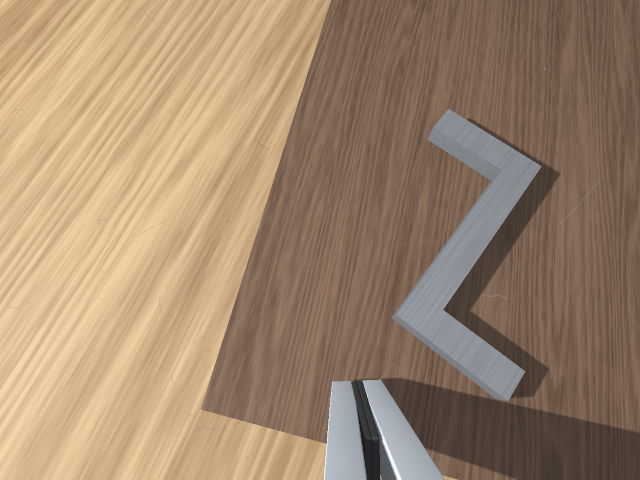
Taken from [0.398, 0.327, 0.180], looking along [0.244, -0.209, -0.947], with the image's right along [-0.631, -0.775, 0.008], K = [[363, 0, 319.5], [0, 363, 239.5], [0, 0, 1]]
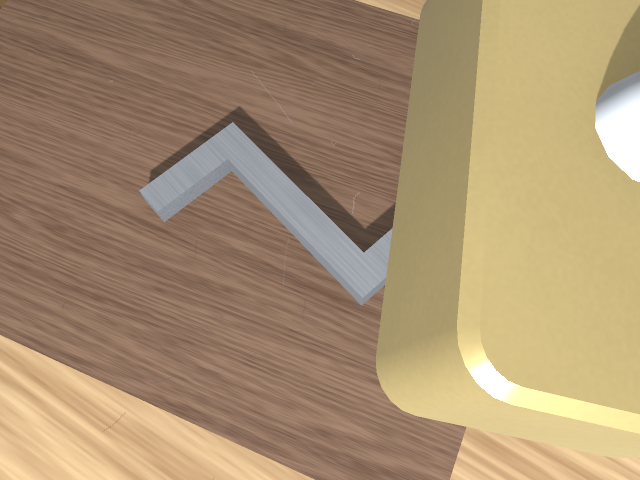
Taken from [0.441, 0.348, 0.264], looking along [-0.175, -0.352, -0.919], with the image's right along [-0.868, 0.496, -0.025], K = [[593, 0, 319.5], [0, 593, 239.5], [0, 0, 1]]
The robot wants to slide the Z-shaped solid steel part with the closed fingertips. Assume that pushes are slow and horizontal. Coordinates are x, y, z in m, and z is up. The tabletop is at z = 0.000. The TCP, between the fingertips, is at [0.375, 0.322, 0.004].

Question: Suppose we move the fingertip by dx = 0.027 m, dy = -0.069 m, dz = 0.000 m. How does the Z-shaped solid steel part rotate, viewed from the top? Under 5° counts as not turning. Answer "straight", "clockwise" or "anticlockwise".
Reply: clockwise
